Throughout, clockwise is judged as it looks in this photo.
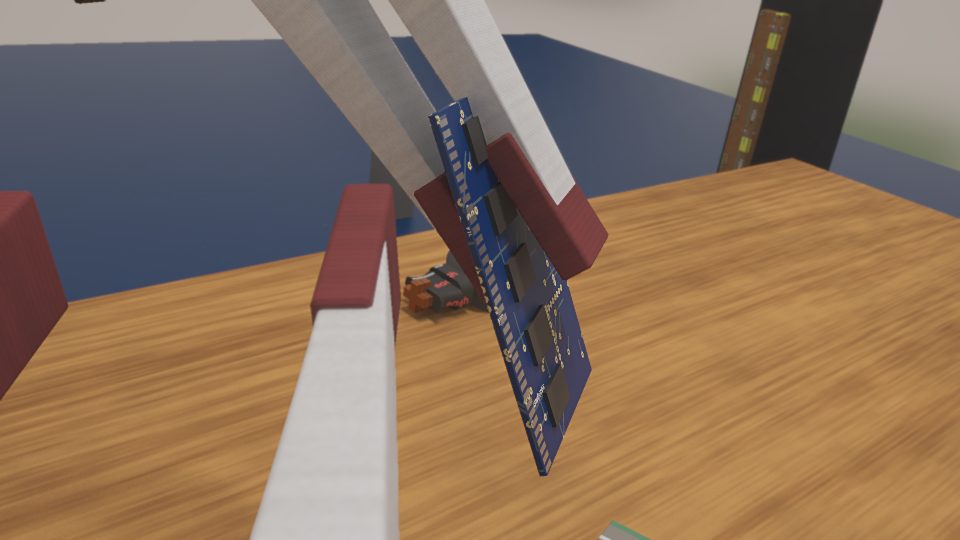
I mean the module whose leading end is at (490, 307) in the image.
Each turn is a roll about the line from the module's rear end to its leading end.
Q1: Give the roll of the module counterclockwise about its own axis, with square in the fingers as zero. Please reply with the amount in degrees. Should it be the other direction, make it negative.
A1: -17
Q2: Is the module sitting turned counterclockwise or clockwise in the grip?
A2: Clockwise
